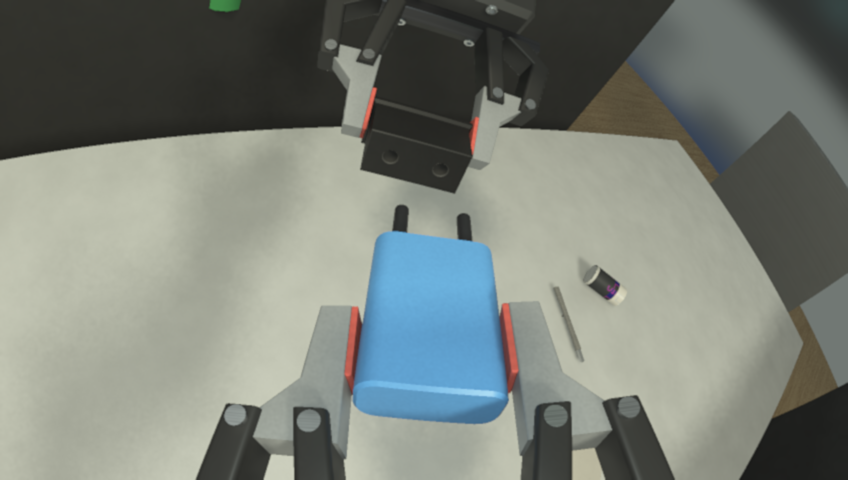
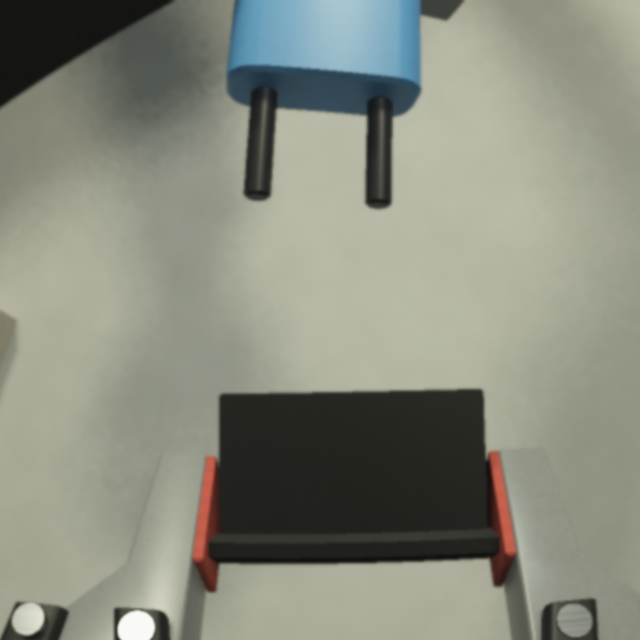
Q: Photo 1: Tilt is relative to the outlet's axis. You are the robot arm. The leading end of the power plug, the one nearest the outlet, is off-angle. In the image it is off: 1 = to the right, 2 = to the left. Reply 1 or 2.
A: 1

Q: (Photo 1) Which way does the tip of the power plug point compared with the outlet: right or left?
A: Right

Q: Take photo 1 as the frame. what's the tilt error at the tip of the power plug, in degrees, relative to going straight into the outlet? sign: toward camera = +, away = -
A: -3.8°

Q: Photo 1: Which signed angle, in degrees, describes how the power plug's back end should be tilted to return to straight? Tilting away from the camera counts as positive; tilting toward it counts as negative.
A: +3.8°

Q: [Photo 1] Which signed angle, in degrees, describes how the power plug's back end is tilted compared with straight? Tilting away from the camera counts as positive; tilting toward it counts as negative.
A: -3.8°

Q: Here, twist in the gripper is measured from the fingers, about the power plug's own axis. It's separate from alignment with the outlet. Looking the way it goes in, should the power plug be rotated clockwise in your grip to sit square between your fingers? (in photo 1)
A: No

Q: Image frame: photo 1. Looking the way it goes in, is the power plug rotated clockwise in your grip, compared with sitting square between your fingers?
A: Yes

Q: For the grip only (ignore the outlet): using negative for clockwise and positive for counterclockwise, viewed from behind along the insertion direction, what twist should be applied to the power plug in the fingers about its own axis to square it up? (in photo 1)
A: 10.1°

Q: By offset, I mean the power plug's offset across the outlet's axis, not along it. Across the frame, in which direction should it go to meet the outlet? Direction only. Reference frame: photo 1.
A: left

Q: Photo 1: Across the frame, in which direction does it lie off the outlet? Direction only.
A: right

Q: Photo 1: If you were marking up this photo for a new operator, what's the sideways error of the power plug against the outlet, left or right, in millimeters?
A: Right, 5.5 mm

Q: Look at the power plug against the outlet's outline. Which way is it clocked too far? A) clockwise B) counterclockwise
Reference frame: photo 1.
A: B

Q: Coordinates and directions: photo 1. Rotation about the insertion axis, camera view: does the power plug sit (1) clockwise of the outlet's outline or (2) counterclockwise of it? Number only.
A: 2

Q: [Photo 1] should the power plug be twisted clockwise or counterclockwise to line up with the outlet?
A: clockwise

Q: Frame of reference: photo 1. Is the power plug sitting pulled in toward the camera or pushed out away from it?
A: Pulled in toward the camera, 2.2 mm.
